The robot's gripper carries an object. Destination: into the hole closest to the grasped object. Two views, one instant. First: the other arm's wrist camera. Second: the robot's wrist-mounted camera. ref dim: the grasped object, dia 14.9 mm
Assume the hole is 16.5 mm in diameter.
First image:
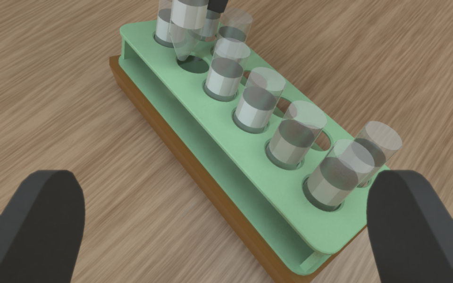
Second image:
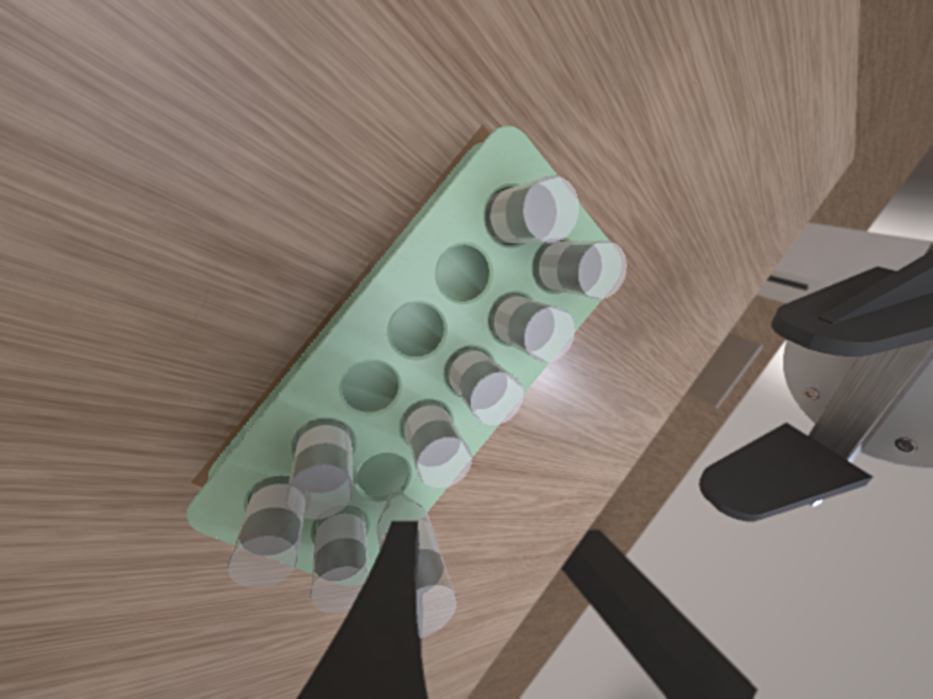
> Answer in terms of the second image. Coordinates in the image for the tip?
(395, 494)
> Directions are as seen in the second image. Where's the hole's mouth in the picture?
(383, 477)
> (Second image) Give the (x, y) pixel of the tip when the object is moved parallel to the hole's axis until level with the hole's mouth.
(394, 490)
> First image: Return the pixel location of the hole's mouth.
(193, 62)
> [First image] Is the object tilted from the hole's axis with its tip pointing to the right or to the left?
Right
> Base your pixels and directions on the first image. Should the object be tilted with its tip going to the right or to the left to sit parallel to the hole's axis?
Left
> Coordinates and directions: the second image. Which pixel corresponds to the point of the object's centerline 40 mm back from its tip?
(423, 609)
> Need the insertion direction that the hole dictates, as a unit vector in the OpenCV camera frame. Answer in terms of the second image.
[-0.31, -0.26, 0.91]
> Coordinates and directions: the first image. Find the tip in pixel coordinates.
(181, 58)
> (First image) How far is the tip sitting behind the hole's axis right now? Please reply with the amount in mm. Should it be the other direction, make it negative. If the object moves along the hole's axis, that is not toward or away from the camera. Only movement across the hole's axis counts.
-2.5
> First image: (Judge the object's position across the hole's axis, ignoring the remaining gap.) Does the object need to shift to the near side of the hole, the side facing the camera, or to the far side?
far
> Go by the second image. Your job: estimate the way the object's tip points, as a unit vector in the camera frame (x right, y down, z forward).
[-0.33, -0.29, 0.90]
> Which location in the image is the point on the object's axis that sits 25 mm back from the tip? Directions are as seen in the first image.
(189, 10)
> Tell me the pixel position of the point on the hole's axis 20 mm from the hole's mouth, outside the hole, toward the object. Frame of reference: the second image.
(391, 520)
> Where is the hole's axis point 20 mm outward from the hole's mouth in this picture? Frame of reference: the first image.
(202, 25)
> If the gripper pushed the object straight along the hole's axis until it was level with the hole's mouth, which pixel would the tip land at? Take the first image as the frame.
(181, 61)
